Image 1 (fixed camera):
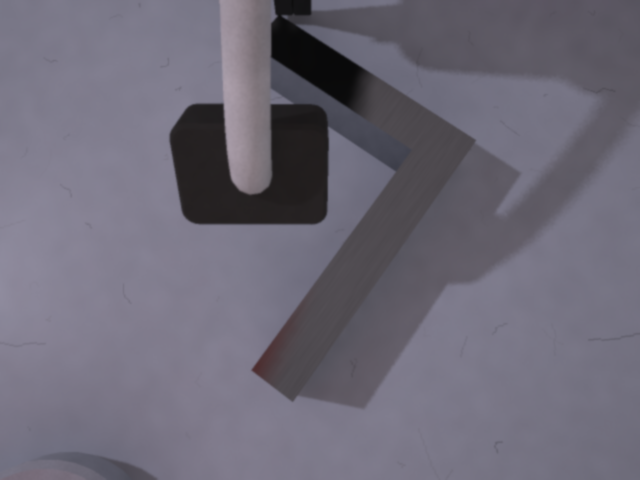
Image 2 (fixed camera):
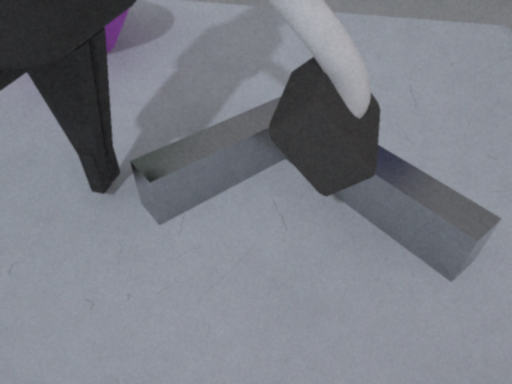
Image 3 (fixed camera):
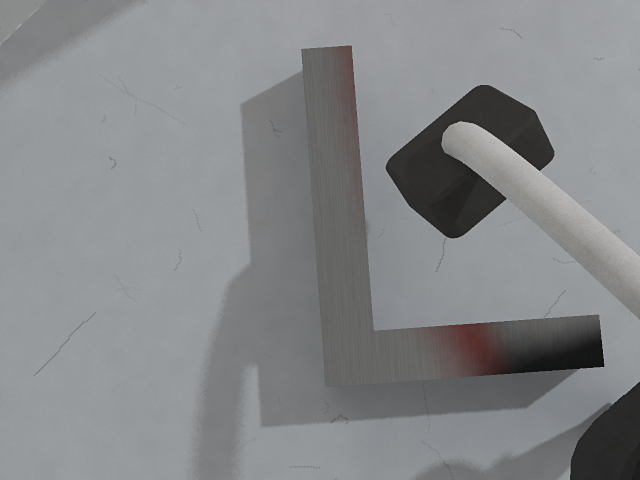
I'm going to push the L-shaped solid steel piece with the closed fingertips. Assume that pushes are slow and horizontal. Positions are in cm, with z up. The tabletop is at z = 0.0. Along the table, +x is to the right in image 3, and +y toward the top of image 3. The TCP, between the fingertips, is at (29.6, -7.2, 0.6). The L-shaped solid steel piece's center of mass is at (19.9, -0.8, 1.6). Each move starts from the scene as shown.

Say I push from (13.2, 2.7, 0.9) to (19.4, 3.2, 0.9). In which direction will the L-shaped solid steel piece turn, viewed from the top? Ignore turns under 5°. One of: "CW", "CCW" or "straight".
CW

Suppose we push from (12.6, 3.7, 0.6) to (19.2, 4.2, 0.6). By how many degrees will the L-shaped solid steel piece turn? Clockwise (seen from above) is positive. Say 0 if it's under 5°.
23

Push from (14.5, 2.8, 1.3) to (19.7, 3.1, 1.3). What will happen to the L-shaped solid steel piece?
It slides, and turns clockwise by about 25° (seen from above).

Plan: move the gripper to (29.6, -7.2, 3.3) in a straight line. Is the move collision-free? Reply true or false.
true

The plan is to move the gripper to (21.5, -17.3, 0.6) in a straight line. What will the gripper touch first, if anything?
Nothing

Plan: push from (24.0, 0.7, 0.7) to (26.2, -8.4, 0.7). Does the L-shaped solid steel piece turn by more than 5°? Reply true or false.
true

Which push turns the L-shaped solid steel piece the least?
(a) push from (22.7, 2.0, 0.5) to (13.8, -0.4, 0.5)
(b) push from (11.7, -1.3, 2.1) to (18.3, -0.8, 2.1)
(b)

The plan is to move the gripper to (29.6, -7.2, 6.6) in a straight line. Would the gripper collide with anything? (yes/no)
no

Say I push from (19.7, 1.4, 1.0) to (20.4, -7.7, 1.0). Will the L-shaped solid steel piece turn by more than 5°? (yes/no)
no

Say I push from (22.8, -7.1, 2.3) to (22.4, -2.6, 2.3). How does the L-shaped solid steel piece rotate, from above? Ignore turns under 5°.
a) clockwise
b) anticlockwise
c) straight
b

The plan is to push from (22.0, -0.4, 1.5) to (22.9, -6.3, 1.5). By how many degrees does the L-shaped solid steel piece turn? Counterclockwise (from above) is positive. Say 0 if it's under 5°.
-10

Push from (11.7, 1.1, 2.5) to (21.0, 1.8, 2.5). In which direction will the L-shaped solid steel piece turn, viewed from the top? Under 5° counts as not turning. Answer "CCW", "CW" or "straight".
CW
